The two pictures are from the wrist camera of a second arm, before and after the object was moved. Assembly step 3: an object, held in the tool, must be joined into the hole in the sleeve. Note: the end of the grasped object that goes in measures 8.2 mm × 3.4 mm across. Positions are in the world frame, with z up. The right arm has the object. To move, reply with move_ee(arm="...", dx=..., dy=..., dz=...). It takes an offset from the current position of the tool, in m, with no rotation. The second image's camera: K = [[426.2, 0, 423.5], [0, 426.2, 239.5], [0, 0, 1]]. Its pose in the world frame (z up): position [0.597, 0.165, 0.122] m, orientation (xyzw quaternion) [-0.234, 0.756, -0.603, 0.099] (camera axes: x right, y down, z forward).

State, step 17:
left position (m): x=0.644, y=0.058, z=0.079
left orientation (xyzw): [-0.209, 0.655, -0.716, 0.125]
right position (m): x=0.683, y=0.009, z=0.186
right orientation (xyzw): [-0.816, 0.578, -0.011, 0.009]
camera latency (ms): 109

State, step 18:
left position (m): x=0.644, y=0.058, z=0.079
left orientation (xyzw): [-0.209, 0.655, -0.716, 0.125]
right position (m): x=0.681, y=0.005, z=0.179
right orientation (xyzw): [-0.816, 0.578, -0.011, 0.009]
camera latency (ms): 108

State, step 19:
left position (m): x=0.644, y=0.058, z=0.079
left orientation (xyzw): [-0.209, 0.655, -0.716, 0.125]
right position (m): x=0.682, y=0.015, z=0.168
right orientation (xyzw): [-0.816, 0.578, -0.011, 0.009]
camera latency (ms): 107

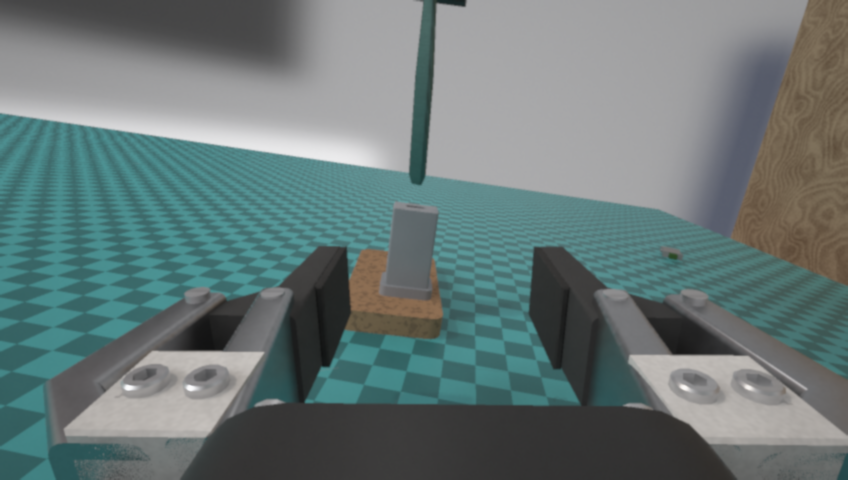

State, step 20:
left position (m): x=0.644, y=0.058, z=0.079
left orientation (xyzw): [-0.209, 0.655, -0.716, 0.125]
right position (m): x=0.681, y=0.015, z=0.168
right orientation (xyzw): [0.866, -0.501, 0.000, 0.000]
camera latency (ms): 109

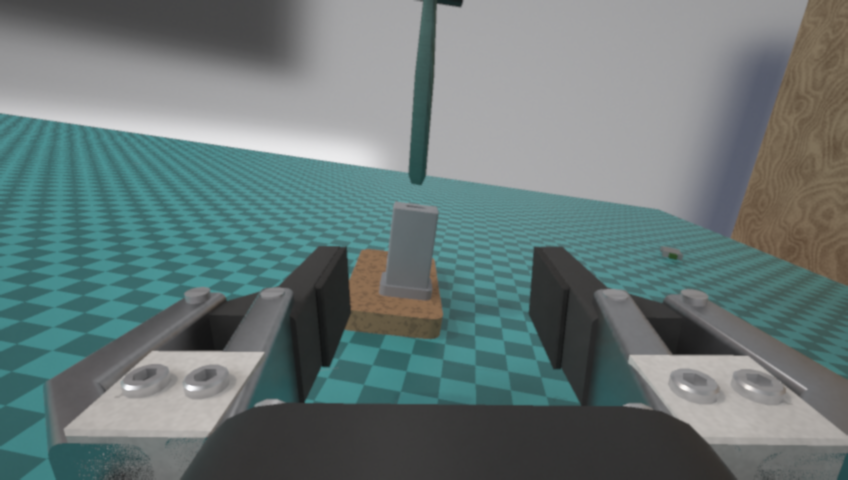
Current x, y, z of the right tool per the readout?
x=0.681, y=0.015, z=0.168
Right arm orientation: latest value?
[0.866, -0.501, 0.000, 0.000]
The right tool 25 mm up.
move_ee(arm="right", dx=0.000, dy=0.000, dz=0.025)
